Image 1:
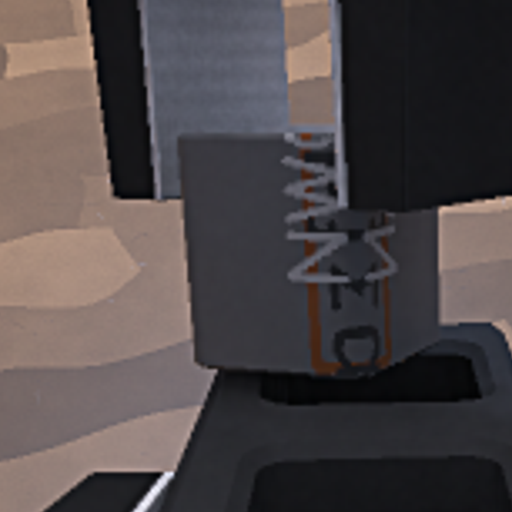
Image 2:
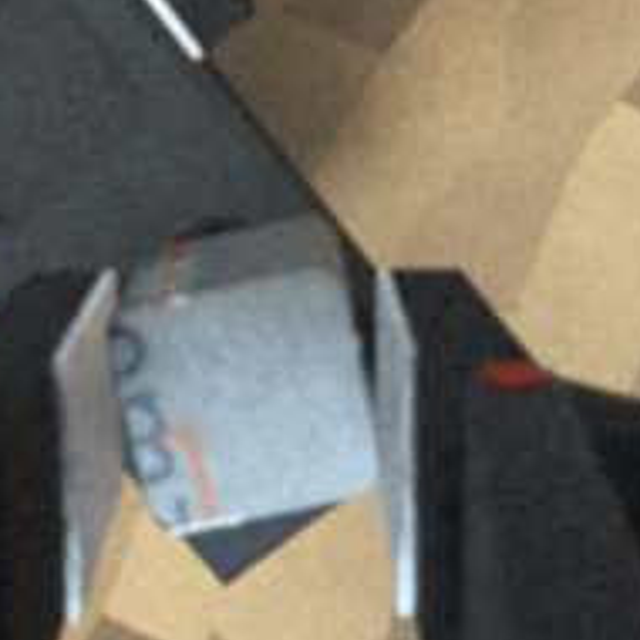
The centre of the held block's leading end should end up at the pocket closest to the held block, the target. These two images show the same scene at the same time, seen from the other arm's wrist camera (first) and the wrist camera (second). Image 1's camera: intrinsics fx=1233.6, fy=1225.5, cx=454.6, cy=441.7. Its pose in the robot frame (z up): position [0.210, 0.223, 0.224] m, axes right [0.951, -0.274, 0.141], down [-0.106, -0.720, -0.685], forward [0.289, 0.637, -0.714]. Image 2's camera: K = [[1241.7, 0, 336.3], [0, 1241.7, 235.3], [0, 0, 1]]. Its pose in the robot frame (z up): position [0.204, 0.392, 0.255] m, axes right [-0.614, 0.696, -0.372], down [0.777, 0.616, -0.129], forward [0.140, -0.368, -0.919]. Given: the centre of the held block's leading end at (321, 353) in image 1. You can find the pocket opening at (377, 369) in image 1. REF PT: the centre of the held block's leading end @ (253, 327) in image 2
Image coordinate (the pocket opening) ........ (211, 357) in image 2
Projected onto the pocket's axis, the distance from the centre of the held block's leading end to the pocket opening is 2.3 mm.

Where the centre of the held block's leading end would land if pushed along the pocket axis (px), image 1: (322, 370)
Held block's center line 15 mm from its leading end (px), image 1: (315, 235)
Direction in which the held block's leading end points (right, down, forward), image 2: [-0.04, -0.21, 0.98]
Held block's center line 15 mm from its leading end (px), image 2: (250, 365)
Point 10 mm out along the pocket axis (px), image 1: (375, 293)

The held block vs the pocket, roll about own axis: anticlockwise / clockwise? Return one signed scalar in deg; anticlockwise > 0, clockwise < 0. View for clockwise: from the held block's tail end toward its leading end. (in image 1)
-26.1

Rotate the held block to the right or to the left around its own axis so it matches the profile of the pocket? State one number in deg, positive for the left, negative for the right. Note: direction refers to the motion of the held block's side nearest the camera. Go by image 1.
-26.1
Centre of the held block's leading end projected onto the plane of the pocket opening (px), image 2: (254, 322)

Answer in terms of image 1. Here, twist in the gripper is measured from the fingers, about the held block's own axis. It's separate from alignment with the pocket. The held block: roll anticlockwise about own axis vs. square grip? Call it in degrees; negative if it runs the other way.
11.8
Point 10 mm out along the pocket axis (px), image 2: (202, 380)
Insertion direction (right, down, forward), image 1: [0.00, 0.94, 0.34]
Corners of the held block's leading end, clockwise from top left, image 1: (190, 366), (287, 331), (443, 341), (363, 380)

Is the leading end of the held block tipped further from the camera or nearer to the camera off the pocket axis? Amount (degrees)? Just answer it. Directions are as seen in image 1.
Nearer, 3.4°

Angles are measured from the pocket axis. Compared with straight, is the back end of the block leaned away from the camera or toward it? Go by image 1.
Away from the camera

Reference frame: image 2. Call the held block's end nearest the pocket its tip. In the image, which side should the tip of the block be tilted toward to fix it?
Right

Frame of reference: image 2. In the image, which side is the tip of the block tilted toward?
Left
